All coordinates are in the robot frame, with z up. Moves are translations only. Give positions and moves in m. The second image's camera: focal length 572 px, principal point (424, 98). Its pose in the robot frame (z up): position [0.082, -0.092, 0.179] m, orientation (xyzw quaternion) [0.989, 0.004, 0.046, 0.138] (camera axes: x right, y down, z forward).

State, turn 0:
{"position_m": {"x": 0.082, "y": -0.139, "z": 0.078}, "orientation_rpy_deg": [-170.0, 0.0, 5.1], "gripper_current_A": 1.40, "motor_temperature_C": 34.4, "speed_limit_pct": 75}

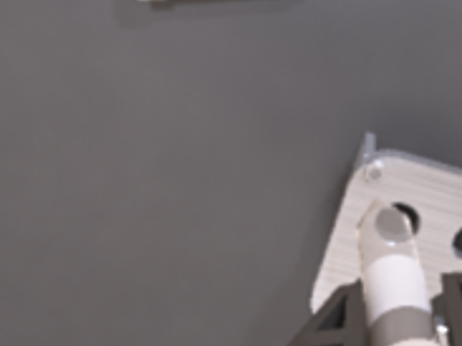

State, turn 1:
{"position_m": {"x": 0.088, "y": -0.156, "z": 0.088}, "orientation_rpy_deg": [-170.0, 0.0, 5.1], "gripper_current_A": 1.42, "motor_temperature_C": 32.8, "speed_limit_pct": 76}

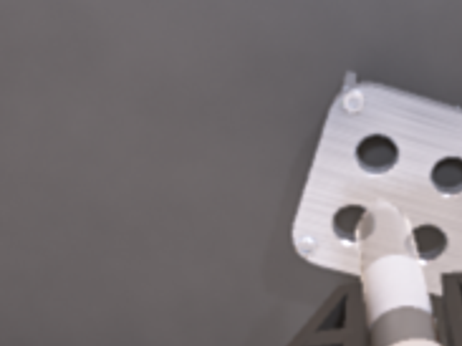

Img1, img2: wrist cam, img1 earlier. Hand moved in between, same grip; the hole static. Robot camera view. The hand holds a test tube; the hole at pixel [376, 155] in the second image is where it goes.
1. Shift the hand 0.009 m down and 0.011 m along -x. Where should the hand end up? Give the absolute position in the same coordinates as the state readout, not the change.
{"x": 0.077, "y": -0.156, "z": 0.079}
